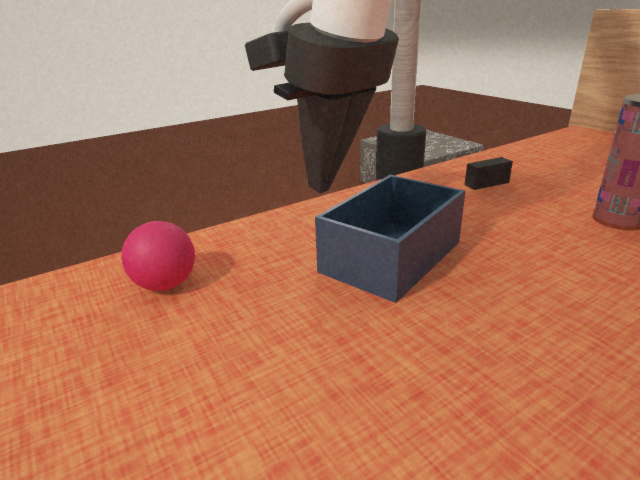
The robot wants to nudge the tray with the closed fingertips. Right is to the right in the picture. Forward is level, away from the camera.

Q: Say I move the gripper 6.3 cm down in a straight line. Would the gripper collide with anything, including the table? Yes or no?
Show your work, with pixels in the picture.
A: Path of the gripper's tip: (318, 189) to (320, 248)
Height above the table: 7.9 cm to 1.6 cm
After 1.9 cm, a finger hits the tray at (328, 209).
Answer: Yes
